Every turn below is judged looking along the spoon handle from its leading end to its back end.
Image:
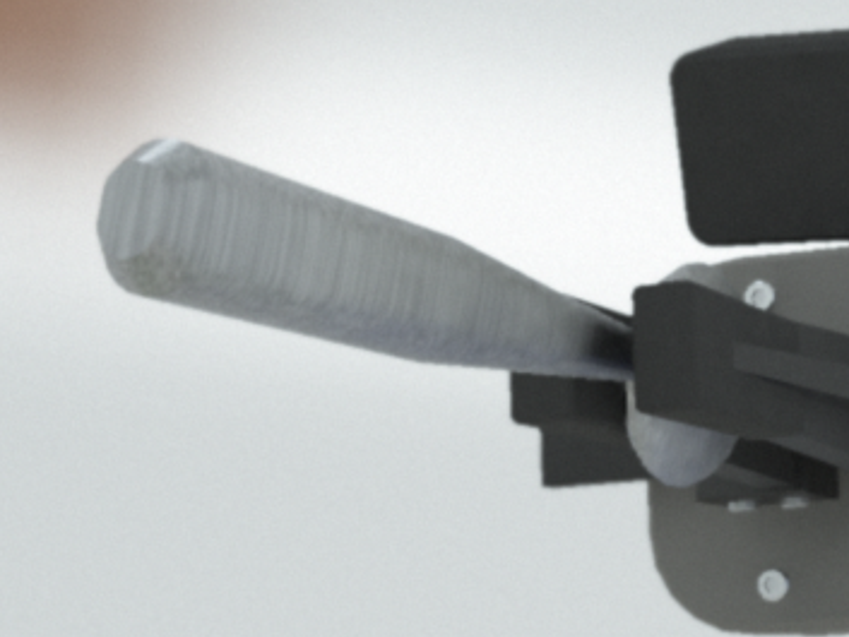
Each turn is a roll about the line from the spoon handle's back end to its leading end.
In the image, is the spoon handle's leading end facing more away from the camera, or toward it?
toward
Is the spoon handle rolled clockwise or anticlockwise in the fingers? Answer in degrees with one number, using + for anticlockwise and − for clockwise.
-12
